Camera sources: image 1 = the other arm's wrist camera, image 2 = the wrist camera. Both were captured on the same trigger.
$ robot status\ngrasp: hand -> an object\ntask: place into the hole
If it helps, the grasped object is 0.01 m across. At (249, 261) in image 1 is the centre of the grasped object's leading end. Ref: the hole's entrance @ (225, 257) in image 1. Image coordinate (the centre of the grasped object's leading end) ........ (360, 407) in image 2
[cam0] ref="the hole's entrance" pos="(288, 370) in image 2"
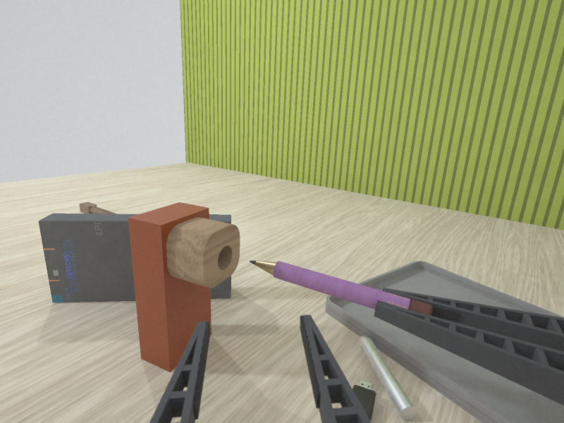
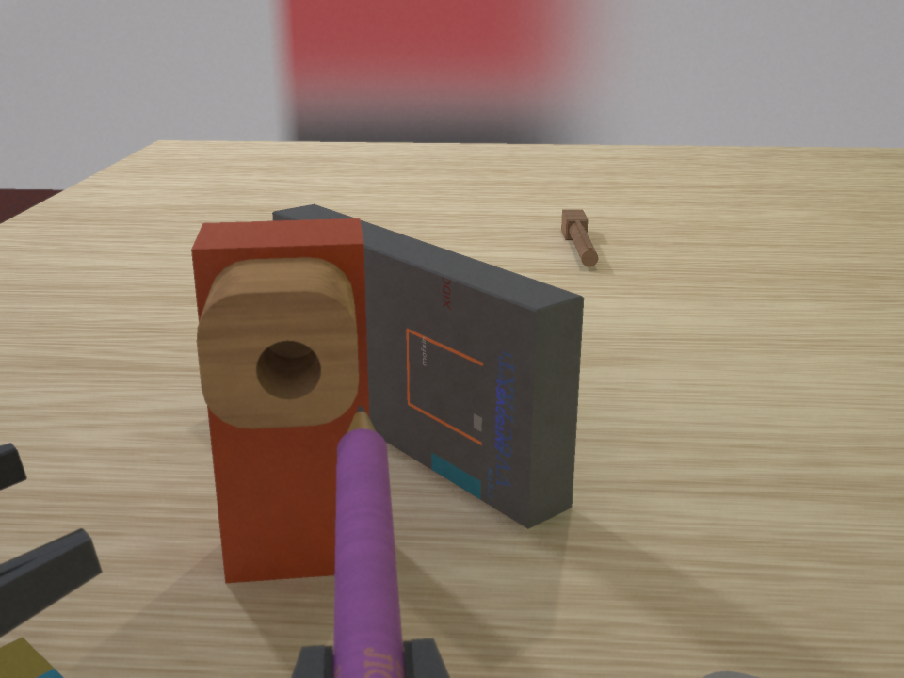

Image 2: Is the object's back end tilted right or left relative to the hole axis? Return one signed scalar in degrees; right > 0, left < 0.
-1.4

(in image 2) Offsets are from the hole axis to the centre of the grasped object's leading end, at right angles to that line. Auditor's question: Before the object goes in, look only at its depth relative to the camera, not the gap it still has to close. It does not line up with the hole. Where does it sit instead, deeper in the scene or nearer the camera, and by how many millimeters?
Deeper in the scene, 5.9 mm

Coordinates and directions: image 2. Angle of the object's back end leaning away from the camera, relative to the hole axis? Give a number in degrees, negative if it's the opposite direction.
1.6

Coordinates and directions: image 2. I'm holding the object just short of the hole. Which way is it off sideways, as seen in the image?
Right.

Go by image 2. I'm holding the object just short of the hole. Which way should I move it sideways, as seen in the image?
Left.
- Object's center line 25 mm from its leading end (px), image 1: (286, 272)
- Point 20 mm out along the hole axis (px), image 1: (255, 265)
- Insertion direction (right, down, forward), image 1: [-0.90, -0.16, 0.40]
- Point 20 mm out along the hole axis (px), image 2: (285, 410)
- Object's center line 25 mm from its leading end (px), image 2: (362, 466)
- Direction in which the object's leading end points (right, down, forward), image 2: [-0.10, -0.39, 0.92]
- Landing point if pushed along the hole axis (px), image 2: (359, 393)
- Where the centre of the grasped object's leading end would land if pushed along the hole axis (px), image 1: (239, 258)

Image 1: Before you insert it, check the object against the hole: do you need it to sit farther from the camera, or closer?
Closer
